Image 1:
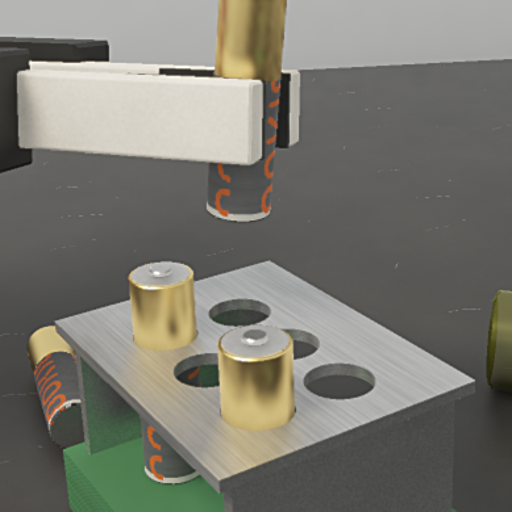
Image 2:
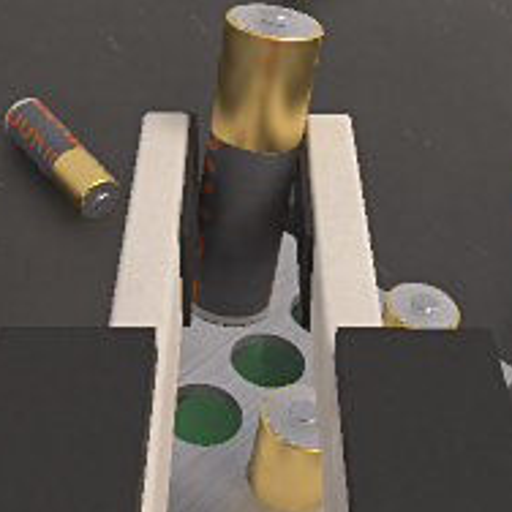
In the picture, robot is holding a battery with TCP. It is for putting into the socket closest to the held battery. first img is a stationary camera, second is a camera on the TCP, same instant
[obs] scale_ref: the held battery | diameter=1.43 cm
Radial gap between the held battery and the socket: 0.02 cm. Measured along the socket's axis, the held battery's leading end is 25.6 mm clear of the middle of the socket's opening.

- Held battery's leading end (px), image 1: (238, 211)
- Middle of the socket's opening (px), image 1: (239, 312)
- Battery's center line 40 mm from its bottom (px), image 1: (250, 36)
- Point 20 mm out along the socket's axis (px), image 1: (235, 232)
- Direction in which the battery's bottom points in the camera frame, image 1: [-0.06, 0.93, 0.37]
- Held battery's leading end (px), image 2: (226, 302)
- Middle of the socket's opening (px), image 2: (202, 413)
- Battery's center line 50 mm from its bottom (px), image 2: (274, 19)
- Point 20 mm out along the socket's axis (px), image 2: (217, 331)
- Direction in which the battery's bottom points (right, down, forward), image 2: [-0.16, 0.88, 0.44]
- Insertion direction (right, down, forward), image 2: [-0.16, 0.82, 0.54]
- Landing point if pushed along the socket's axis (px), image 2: (206, 409)
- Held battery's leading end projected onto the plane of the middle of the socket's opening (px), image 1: (243, 314)
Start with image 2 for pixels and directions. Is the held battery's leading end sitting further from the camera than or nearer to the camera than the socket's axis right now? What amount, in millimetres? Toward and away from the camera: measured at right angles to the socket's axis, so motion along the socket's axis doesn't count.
Further, 1.1 mm
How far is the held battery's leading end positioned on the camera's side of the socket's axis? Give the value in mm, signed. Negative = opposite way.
-1.1
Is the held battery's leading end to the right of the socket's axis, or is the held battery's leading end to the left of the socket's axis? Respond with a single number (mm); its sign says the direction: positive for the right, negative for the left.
+0.6
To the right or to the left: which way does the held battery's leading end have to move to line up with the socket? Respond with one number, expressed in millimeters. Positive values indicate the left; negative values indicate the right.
+0.6
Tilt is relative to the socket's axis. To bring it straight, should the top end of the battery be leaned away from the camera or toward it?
Lean it 7 degrees toward the camera.
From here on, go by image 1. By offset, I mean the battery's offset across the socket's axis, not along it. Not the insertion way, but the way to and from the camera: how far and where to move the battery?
1.0 mm farther from the camera
